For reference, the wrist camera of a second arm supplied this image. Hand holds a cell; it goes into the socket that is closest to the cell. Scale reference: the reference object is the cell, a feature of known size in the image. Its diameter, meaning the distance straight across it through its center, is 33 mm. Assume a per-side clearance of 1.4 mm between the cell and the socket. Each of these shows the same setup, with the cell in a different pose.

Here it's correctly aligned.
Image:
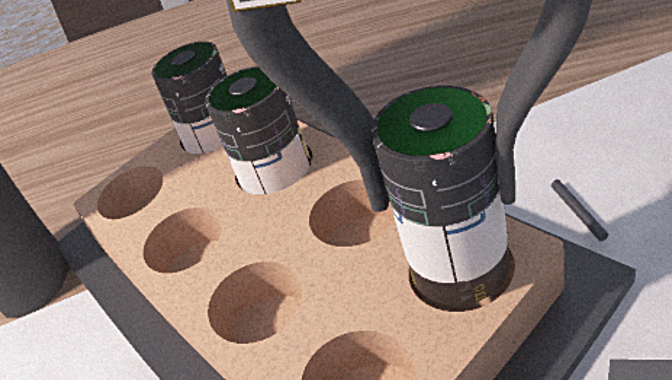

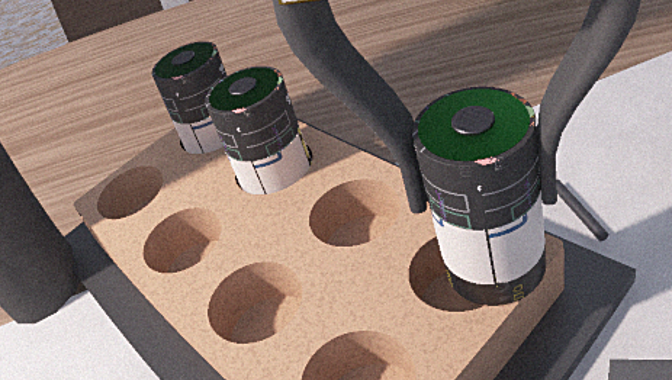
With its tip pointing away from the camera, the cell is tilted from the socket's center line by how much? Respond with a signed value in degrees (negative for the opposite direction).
1.6
